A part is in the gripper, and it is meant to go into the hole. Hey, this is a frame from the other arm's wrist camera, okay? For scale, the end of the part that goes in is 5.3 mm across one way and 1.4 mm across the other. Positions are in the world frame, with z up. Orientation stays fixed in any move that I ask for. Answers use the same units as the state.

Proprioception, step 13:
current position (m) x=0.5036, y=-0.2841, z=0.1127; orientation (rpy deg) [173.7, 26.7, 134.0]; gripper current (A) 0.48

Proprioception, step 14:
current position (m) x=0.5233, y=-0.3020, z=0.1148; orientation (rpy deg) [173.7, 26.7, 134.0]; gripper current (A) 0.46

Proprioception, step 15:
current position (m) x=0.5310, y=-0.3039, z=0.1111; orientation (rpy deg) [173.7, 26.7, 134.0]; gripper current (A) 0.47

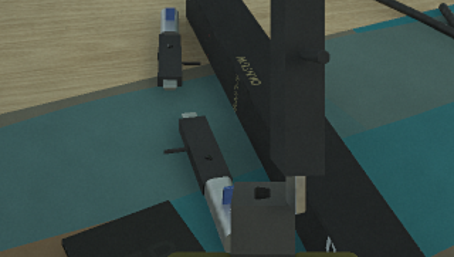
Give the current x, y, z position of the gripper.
x=0.5310, y=-0.3039, z=0.1111

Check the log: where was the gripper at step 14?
x=0.5233, y=-0.3020, z=0.1148

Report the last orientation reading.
[173.7, 26.7, 134.0]
